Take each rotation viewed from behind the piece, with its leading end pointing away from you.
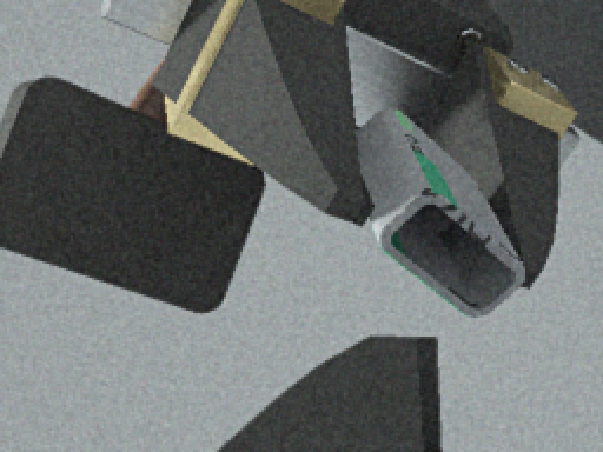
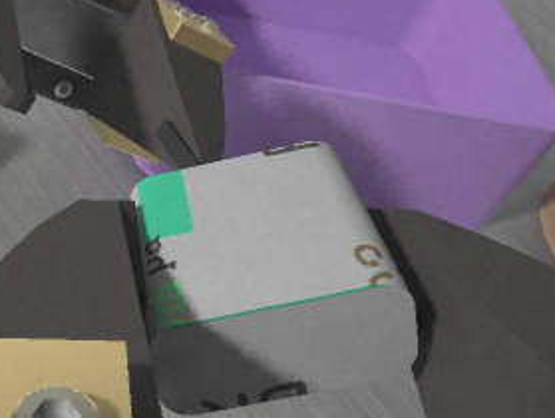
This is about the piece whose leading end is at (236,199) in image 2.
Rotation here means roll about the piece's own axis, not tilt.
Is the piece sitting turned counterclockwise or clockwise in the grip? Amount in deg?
17° counterclockwise
